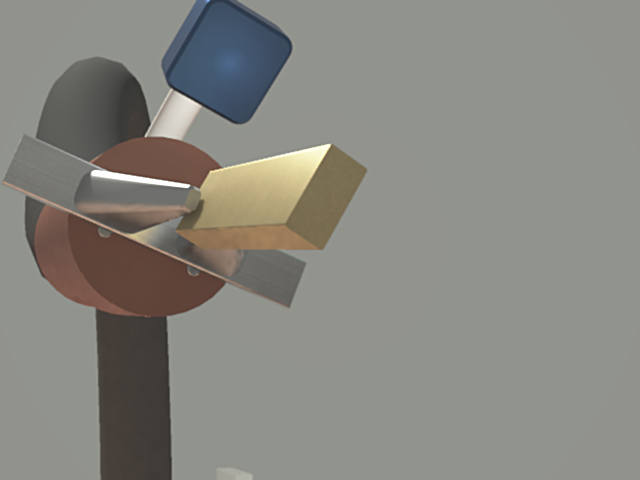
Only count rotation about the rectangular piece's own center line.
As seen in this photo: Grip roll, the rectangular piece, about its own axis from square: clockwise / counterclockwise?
Clockwise

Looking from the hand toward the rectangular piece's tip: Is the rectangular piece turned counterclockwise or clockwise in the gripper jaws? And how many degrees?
8° counterclockwise

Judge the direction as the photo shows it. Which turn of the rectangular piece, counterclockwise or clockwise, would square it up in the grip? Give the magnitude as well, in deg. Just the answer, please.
8° counterclockwise
